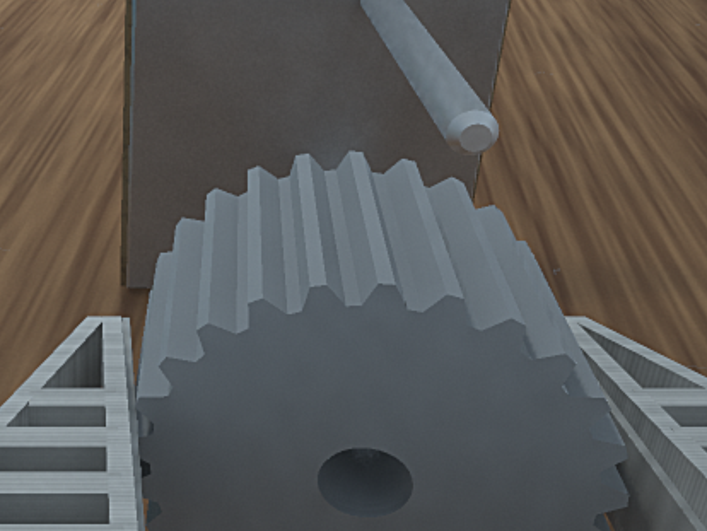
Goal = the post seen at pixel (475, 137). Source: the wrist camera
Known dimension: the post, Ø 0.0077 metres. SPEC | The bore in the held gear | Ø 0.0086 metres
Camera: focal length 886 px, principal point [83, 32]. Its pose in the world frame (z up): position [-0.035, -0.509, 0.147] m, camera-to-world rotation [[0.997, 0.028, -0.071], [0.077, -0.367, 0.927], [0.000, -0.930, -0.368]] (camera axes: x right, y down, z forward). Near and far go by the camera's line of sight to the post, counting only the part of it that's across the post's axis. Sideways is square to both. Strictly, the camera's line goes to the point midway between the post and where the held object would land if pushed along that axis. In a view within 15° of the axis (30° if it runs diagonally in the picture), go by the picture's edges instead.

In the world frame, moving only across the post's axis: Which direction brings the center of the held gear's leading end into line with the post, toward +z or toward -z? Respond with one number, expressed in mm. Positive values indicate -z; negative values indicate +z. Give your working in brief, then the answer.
Move to the right ≈ 25.7 mm, along [0.88, 0.00, 0.48]
Move further from the camera ≈ 7.9 mm, along [0.48, 0.00, -0.88]
z: 25.7 × 0.48 + 7.9 × -0.88 = 5.4 mm
=> -5.4
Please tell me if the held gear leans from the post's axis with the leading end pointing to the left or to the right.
Right
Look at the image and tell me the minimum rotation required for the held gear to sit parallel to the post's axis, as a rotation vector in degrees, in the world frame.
[0, 0, 5]
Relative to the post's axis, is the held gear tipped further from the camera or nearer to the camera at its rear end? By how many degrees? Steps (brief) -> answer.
Leading end at [340, 320]
20 mm back along its center line: [360, 457]
If it were straight, that would be at [380, 459]
The difference has a component of 7.6 px nearer to the camera
At about 8.24 px/mm, that's 7.6 / 8.24 = 0.9 mm
Its rear end leans asin(0.9 / 20) = 3° that way, so its leading end points further from the camera
=> 3 degrees nearer
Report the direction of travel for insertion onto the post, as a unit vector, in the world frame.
[0.00, 1.00, 0.00]
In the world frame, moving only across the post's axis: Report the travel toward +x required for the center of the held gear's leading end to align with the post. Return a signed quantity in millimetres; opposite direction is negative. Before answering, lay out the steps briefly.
Move to the right ≈ 25.7 mm, along [0.88, 0.00, 0.48]
Move further from the camera ≈ 7.9 mm, along [0.48, 0.00, -0.88]
x: 25.7 × 0.88 + 7.9 × 0.48 = 26.4 mm
=> +26.4
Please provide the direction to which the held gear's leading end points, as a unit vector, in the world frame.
[0.09, 1.00, 0.00]
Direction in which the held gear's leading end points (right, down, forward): [0.17, -0.36, 0.92]
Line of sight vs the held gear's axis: 39 degrees
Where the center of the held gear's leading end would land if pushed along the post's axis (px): [295, 163]
